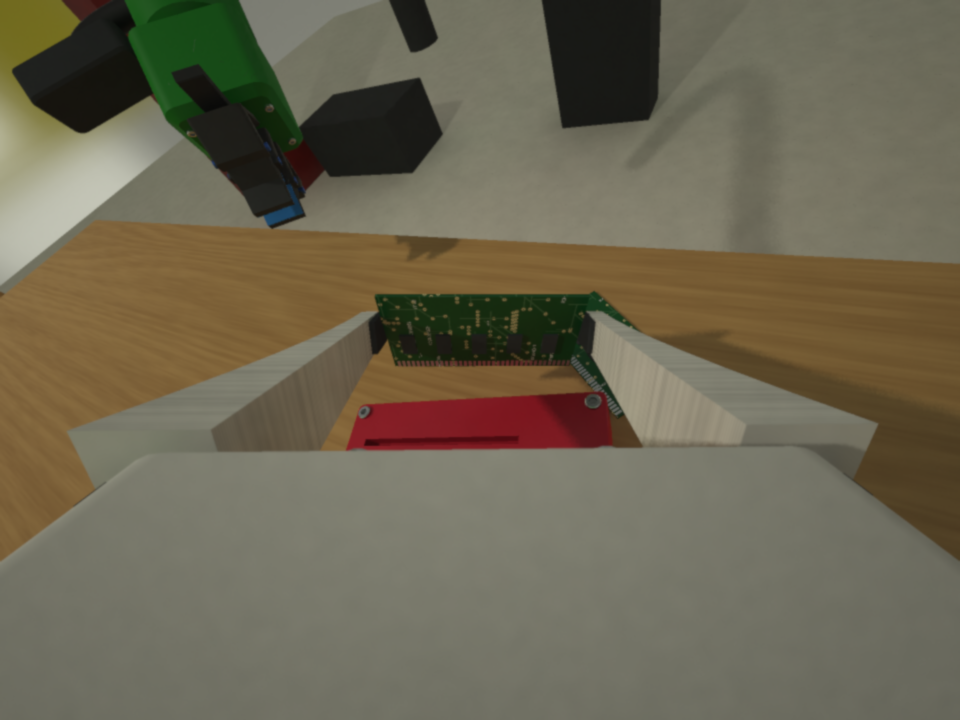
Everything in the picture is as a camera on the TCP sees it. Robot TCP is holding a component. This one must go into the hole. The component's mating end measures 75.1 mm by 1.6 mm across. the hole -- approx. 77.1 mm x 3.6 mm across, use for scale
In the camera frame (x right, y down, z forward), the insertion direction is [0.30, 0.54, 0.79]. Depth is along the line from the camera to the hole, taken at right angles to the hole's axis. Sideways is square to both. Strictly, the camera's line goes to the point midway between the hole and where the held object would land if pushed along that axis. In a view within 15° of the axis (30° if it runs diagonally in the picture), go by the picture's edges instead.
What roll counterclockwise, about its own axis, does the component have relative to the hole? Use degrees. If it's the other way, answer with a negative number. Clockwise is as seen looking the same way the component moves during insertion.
8

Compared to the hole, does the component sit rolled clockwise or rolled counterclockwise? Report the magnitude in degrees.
Counterclockwise, 8 deg

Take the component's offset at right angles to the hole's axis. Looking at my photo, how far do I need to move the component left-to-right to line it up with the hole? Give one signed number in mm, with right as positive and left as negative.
-37.2 mm

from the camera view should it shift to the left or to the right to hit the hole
to the left

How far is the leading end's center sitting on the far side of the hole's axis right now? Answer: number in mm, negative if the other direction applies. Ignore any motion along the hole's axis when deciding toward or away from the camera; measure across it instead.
2.4

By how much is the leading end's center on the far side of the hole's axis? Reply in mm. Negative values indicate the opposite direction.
2.4

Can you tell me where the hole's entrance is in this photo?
(436, 441)

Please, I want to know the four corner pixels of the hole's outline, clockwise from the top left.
(365, 439), (518, 435), (518, 443), (363, 446)

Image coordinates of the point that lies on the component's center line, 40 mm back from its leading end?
(482, 296)

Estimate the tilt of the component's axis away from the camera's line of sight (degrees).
37 deg

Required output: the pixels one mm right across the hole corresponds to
2.3

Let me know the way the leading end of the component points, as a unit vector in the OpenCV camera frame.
[-0.02, 0.61, 0.79]

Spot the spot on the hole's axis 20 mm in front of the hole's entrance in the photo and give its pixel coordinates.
(415, 423)

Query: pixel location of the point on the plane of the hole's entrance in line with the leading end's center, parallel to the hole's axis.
(495, 385)

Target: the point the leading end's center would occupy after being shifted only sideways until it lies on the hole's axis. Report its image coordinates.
(417, 424)
